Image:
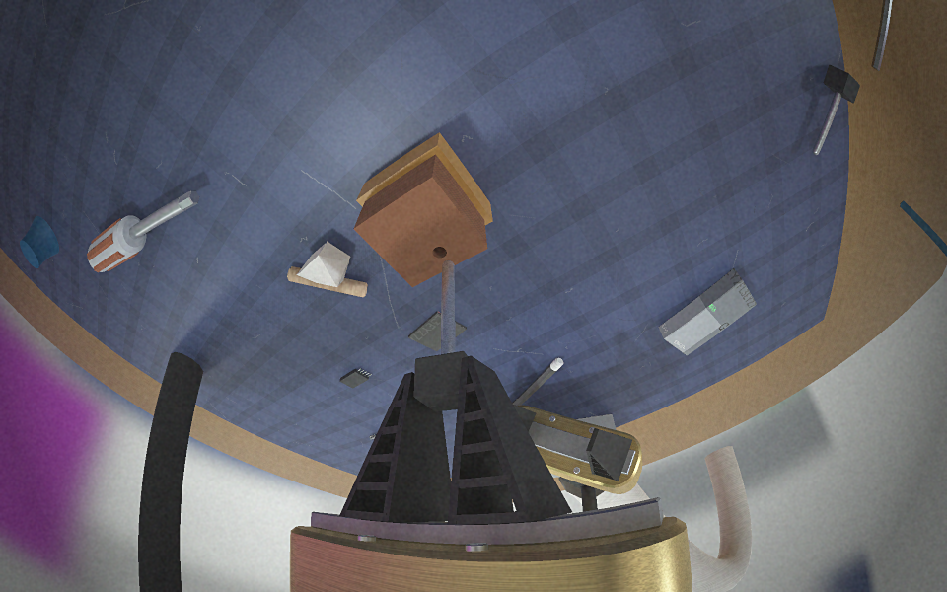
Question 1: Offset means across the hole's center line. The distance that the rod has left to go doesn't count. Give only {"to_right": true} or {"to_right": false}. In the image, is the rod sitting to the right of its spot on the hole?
{"to_right": true}
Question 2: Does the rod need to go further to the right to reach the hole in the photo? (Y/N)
N
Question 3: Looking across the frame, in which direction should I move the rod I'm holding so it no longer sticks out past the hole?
To the left.
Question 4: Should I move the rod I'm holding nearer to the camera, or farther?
I should move it nearer.
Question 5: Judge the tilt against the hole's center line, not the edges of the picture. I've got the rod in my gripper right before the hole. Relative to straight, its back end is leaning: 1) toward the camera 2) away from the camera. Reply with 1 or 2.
2
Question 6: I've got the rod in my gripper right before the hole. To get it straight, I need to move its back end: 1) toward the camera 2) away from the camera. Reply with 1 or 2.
1
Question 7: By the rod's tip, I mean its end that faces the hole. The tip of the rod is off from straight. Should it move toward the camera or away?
away
